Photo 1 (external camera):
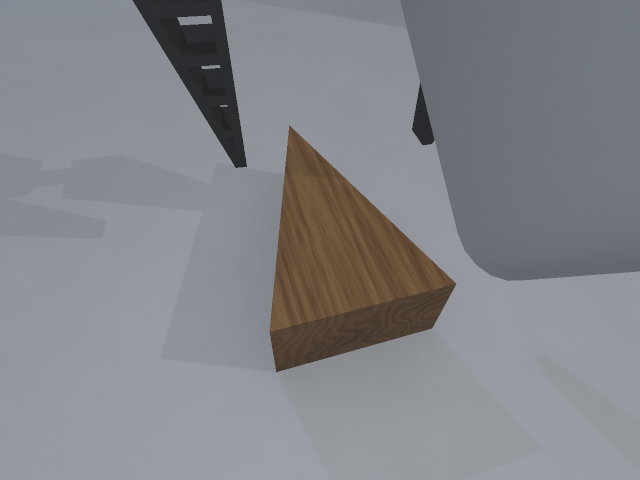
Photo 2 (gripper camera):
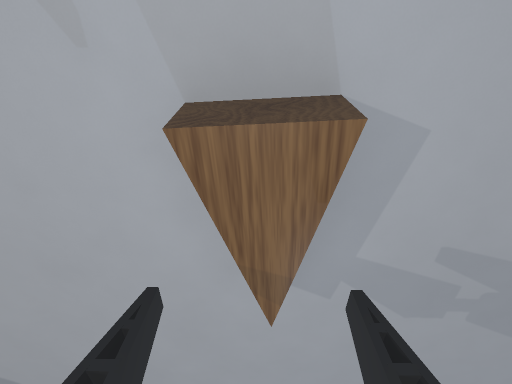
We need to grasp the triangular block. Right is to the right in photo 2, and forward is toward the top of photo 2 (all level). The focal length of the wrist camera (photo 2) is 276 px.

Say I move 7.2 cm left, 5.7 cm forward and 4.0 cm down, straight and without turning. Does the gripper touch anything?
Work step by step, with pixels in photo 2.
Path of the gripper's tip: [254, 298] to [76, 120]
Height above the table: 5.9 cm to 1.9 cm
After 6.0 cm, a finger hits the triangular block at [248, 204].
Answer: Yes.

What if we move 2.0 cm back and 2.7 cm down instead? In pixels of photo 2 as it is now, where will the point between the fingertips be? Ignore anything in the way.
[255, 278]

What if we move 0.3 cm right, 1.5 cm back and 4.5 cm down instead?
[261, 246]
